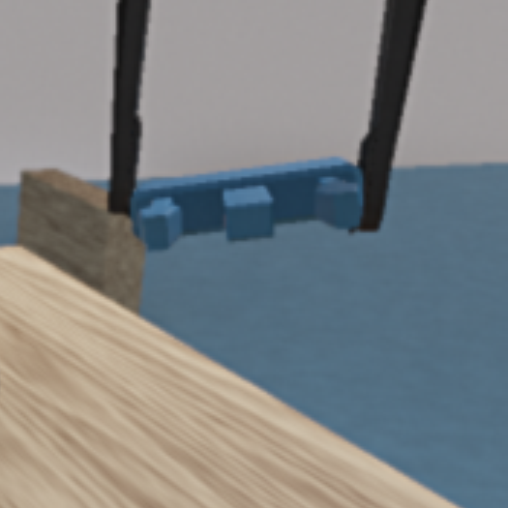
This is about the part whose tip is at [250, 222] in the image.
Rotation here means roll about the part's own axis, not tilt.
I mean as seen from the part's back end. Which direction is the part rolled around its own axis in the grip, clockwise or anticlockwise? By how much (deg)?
11° clockwise

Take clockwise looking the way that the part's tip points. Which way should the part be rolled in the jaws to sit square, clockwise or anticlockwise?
anticlockwise
